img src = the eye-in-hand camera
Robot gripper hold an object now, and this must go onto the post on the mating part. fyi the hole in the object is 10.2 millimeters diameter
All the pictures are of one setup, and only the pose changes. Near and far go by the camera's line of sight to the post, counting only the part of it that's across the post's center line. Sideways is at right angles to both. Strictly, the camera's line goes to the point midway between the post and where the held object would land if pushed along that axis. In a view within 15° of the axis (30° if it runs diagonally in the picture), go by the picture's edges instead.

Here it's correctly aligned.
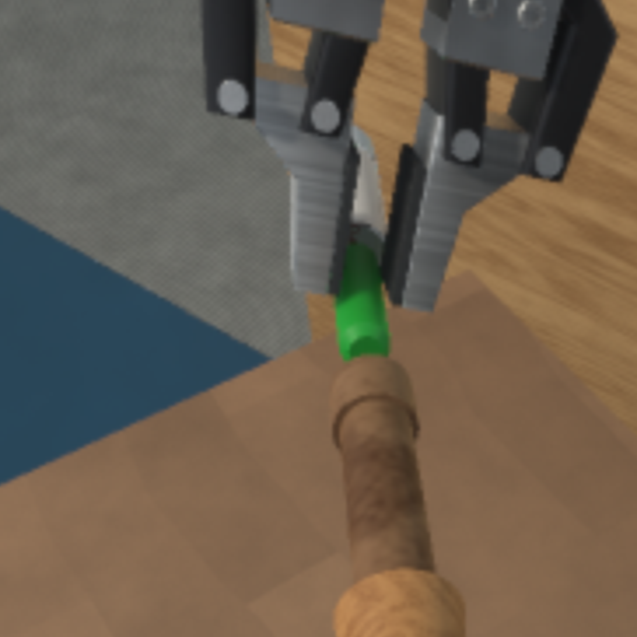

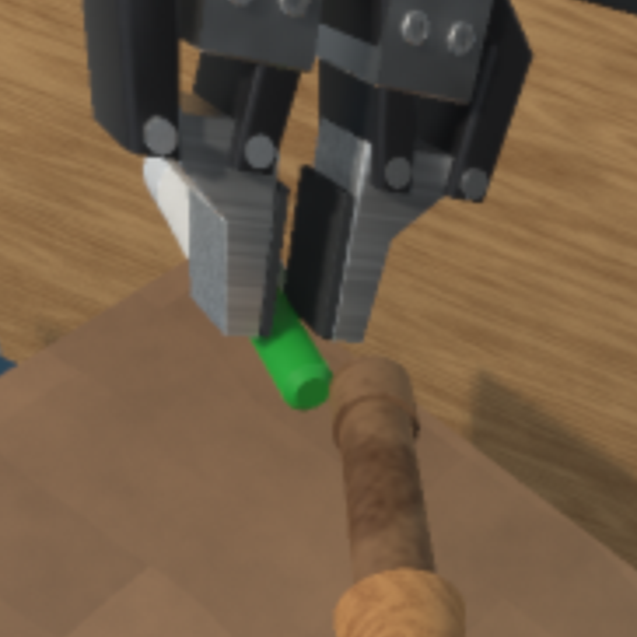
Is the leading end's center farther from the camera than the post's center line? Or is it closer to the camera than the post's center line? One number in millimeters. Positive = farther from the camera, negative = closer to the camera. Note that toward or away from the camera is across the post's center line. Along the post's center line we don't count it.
+5
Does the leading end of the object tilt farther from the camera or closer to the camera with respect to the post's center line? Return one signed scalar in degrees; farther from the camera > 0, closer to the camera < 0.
+11
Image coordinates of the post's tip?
(312, 393)

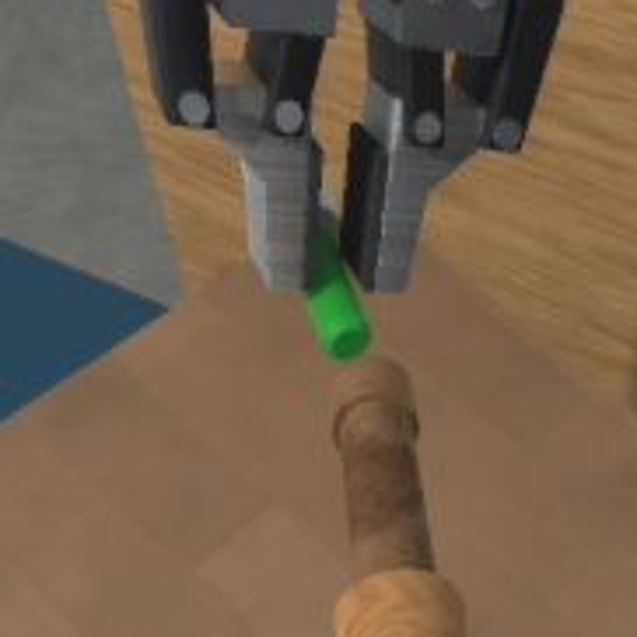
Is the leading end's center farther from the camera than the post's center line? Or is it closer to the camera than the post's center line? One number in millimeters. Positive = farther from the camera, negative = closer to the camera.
-1
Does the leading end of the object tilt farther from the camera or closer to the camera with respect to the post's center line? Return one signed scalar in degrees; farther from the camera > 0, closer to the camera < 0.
+8
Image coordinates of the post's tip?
(349, 343)

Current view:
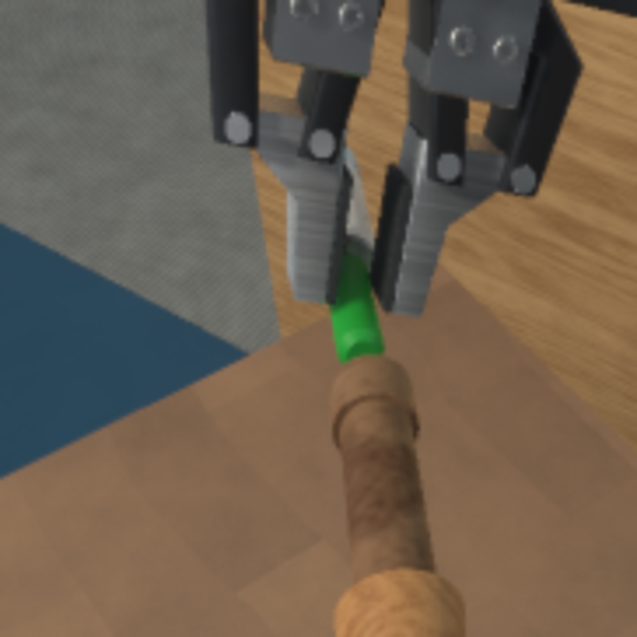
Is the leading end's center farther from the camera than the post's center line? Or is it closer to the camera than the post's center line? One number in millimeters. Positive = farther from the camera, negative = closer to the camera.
-11
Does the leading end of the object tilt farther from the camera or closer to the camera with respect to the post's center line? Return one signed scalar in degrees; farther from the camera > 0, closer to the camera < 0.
+1
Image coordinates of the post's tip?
(361, 355)

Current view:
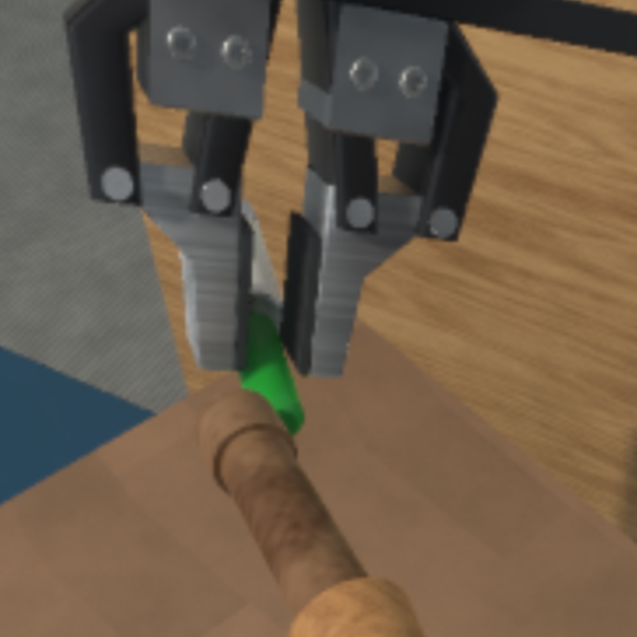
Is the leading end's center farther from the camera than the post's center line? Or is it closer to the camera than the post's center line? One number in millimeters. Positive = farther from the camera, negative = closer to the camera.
-4
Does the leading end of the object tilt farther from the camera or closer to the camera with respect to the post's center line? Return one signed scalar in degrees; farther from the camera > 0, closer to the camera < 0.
0
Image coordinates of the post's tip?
(279, 425)

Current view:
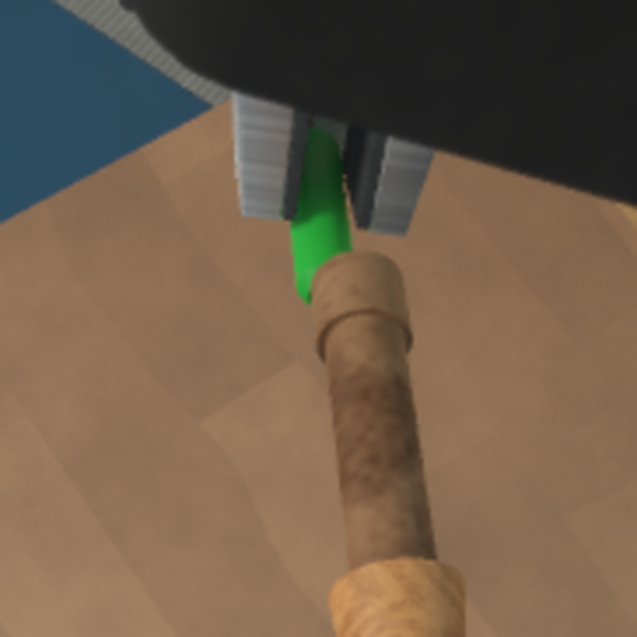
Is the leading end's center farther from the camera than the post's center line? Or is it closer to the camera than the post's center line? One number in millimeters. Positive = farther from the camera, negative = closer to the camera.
-1
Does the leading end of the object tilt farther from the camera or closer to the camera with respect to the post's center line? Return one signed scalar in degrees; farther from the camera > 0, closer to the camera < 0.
0
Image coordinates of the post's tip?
(328, 294)
